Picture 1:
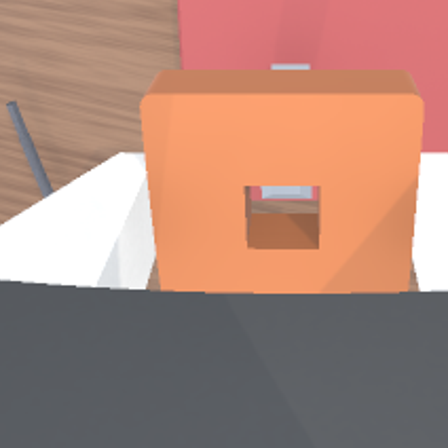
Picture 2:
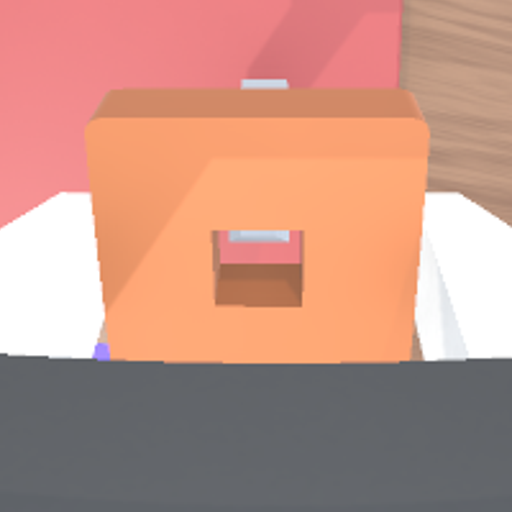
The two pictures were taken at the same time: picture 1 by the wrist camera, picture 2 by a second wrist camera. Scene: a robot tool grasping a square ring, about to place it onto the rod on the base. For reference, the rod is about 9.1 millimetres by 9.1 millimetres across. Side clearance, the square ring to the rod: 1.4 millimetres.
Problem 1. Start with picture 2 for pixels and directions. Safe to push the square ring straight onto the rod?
Yes. It's lined up and straight, so guide it straight on.
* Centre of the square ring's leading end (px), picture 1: (284, 184)
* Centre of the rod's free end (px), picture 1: (286, 182)
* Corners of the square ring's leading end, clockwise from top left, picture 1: (153, 69), (413, 69), (397, 281), (174, 279)
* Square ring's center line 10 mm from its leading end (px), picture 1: (282, 214)
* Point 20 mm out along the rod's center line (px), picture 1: (283, 245)
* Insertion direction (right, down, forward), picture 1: [0.00, -0.34, 0.94]
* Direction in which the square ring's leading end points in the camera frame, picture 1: [0.00, -0.34, 0.94]
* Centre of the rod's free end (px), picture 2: (258, 221)
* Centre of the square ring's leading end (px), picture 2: (259, 228)
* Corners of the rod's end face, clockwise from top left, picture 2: (240, 205), (275, 206), (275, 236), (241, 236)
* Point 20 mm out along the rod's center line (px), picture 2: (254, 297)
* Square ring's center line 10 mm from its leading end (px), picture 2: (258, 264)
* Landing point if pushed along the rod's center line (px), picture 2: (260, 223)
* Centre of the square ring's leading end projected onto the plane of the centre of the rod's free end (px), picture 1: (284, 180)
